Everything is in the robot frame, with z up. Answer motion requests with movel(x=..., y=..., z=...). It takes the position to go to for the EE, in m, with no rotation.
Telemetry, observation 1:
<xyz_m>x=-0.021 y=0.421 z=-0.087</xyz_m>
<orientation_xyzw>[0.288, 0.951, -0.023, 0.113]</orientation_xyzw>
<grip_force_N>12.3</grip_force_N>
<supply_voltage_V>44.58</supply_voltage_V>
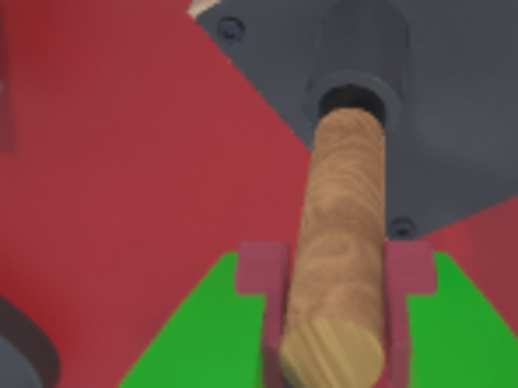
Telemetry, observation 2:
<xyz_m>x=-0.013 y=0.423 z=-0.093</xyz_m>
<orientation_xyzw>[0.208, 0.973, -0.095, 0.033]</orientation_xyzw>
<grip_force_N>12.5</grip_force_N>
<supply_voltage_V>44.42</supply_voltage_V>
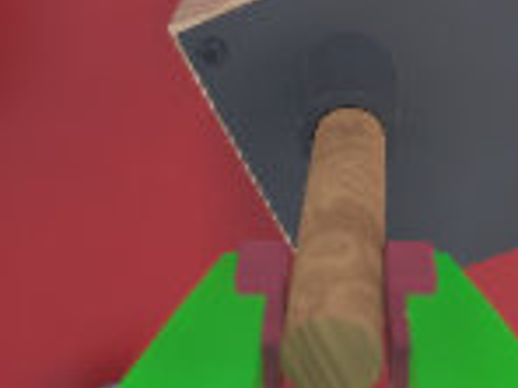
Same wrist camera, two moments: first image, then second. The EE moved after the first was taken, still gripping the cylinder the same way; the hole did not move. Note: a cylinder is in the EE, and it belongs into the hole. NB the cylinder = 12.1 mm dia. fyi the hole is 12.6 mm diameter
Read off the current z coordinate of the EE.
-0.093 m

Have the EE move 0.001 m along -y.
movel(x=-0.013, y=0.422, z=-0.093)
